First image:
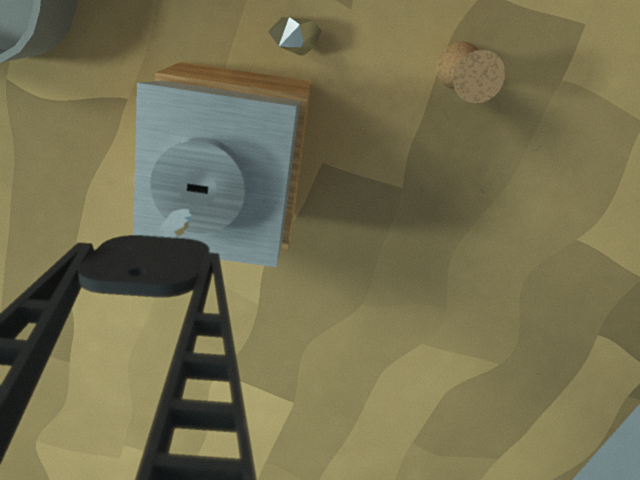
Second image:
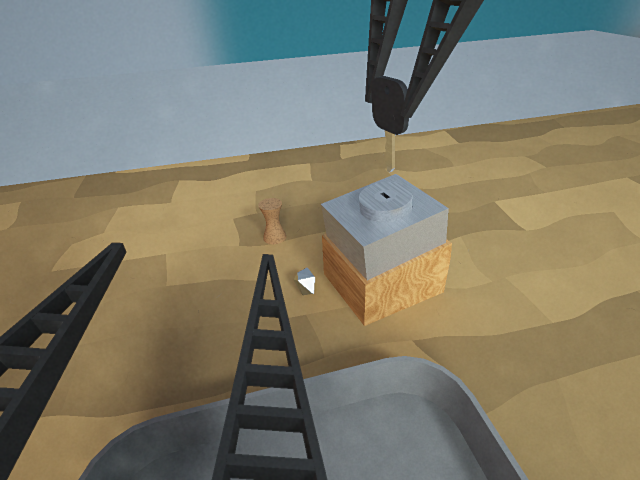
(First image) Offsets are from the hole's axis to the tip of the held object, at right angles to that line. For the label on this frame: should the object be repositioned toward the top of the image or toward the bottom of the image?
Top
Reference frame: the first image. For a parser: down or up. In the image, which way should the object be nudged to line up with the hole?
up
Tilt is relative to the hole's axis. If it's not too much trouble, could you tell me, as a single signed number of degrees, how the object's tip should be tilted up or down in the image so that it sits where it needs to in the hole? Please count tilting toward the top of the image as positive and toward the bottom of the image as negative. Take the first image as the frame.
-3°
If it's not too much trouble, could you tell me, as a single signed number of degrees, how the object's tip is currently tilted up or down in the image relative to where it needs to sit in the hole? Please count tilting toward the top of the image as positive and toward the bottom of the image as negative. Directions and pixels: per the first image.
+3°
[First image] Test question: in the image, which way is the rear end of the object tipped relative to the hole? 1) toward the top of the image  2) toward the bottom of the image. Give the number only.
2
